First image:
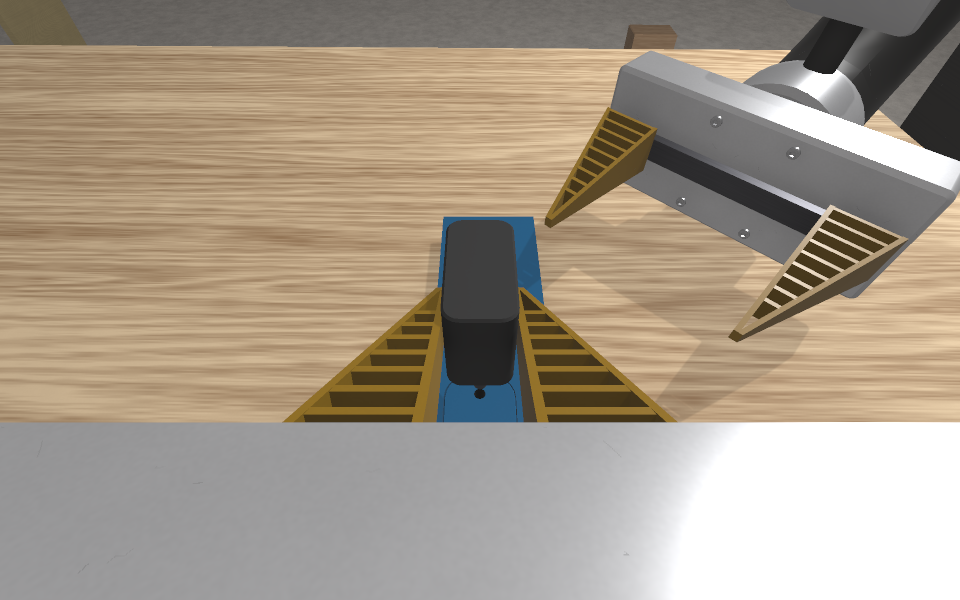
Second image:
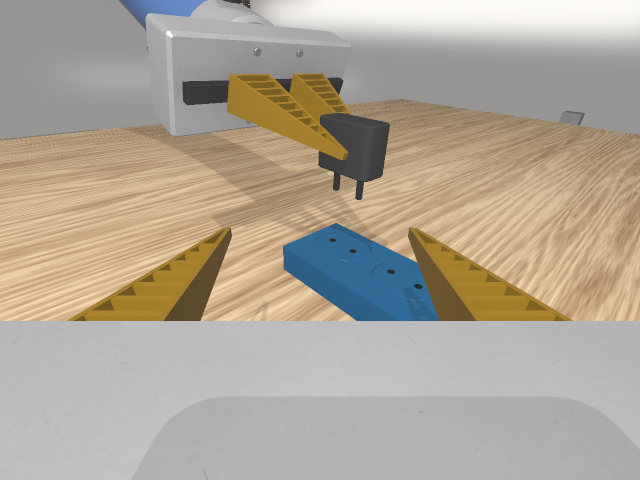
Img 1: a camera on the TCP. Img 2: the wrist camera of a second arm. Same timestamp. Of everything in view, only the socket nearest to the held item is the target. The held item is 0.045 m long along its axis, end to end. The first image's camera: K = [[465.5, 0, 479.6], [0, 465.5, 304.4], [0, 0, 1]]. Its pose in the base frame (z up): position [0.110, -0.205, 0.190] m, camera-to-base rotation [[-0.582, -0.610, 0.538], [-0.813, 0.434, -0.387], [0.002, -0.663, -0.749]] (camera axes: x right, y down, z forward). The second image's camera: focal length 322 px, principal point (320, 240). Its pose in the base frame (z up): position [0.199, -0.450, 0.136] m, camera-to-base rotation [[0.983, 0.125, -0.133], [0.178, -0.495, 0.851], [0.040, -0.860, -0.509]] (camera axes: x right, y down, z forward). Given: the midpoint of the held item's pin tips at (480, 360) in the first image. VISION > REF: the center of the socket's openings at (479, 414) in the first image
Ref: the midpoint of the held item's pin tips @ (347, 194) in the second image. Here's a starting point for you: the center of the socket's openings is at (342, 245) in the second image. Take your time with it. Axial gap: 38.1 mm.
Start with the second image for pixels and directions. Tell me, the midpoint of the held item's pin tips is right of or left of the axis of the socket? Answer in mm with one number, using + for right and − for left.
0

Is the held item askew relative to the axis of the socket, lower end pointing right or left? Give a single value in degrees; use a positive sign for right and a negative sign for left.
-0.2

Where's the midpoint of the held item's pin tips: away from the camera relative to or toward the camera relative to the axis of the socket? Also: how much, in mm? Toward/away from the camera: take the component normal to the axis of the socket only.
0 mm

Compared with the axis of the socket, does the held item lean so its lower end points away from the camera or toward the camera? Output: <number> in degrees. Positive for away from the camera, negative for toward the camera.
0.0
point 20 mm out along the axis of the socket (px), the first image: (479, 388)
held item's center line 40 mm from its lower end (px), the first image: (480, 278)
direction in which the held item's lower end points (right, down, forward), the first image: [0.00, 0.66, 0.75]
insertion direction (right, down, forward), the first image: [0.00, 0.66, 0.75]
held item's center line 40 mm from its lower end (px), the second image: (353, 128)
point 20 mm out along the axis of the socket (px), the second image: (344, 219)
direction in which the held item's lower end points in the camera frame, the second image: [-0.04, 0.86, 0.51]
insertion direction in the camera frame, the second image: [-0.04, 0.86, 0.51]
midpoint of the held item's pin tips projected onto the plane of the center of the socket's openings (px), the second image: (342, 245)
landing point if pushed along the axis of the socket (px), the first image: (479, 414)

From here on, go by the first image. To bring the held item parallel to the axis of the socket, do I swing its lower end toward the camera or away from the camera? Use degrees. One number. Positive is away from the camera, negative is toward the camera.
0.2
